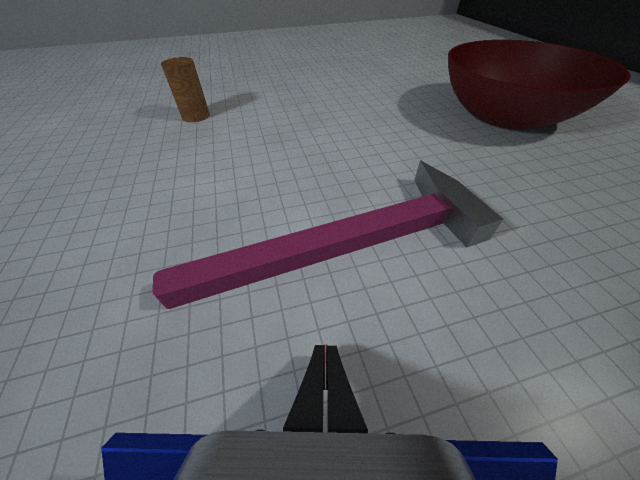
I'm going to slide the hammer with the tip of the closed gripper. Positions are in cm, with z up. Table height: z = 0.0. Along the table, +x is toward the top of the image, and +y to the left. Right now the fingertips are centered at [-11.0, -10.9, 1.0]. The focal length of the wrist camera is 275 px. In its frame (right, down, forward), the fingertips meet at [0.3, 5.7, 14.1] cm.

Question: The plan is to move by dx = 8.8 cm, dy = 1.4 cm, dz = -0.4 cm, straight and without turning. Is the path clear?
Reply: No

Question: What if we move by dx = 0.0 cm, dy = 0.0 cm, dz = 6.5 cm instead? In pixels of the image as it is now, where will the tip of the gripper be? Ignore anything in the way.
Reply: [326, 282]
